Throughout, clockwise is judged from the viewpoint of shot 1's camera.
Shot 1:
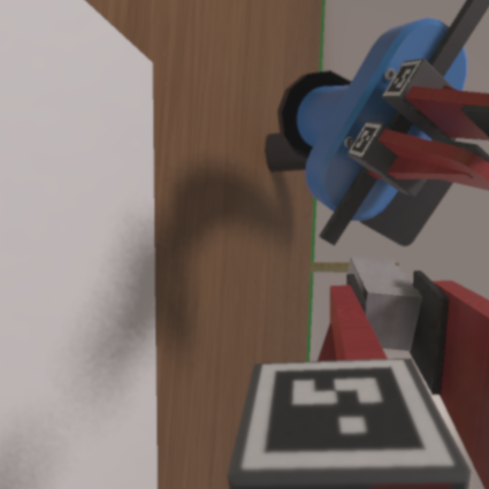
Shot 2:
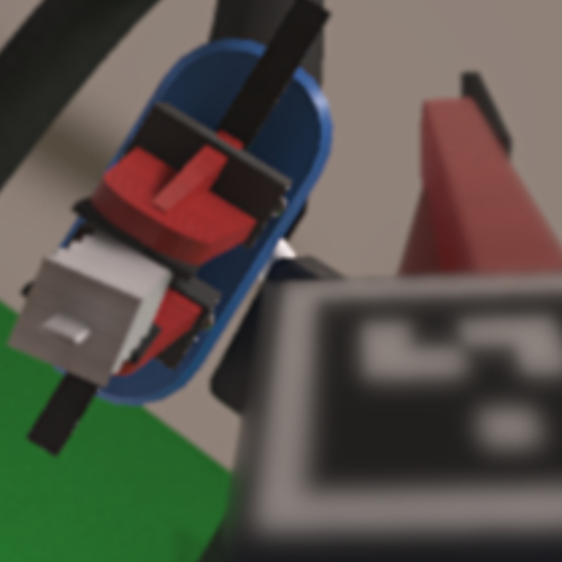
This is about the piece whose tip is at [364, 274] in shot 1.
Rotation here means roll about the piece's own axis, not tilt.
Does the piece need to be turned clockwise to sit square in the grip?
No
